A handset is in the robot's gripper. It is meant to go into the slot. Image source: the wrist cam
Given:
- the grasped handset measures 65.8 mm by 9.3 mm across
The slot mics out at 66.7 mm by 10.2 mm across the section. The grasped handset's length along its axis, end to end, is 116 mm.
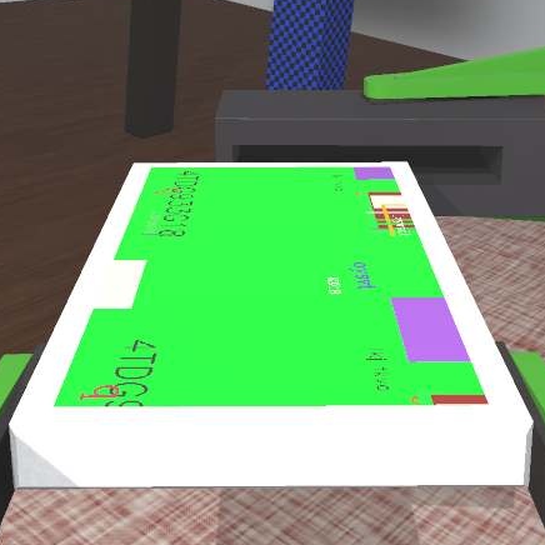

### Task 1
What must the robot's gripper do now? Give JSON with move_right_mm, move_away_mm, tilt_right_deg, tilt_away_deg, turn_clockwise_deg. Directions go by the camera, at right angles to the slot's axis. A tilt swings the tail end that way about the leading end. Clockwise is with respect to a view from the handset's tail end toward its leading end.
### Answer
{"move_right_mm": 23.8, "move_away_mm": 0.2, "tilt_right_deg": -2, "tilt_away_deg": 1, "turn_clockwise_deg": 0}
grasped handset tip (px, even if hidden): [270, 179]
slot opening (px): [366, 165]
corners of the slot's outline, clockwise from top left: [232, 144], [503, 146], [500, 185], [232, 183]
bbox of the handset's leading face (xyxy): [138, 165, 402, 194]
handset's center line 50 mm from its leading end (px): [270, 259]
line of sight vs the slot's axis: 19 degrees
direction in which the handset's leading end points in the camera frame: [-0.01, -0.24, 0.97]
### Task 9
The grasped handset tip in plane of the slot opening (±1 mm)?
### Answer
no
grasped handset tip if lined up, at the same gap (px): [368, 173]
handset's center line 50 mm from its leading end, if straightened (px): [264, 264]
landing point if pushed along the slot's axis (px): [271, 171]
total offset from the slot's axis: 23.8 mm
